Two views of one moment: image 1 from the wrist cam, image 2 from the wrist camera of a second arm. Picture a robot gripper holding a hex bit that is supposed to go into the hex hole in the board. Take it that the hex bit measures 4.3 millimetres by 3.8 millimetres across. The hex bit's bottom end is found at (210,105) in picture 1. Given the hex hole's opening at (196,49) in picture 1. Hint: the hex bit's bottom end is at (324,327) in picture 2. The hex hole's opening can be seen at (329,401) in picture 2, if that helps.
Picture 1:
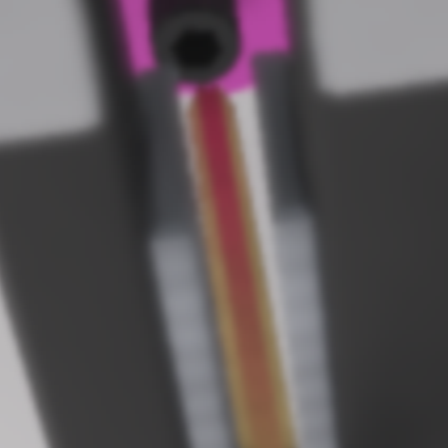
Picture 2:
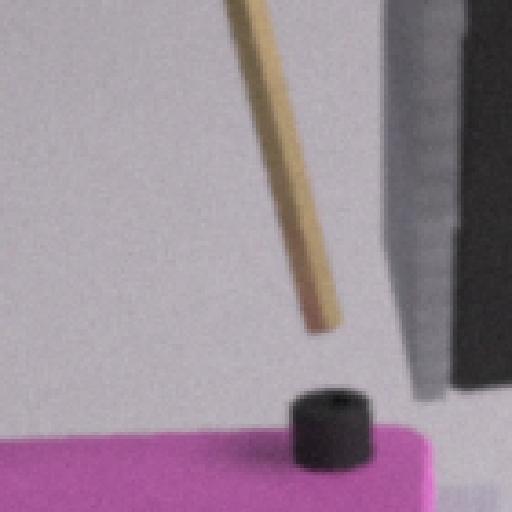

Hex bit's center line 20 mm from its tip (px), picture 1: (231,230)
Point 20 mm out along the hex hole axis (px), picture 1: (213,201)
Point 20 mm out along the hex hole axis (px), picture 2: (316,207)
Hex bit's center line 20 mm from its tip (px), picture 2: (277,133)
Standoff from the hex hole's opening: 7.6 mm
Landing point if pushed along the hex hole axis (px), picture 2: (329,398)
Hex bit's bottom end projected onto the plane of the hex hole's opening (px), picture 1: (203,49)
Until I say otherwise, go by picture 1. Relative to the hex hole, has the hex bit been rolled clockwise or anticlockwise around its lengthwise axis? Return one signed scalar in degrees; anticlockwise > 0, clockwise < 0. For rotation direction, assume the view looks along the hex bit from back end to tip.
12
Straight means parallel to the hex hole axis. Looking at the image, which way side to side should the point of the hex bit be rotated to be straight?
Right
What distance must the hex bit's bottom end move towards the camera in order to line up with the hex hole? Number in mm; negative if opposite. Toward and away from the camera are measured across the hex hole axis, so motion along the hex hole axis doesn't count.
0.1
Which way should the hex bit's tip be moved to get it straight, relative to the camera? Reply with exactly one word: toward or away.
toward
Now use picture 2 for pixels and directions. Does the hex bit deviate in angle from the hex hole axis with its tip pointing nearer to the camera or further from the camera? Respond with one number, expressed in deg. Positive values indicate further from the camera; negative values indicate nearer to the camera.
-1
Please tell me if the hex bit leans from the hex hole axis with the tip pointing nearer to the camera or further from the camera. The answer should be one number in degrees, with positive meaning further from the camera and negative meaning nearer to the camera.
-1
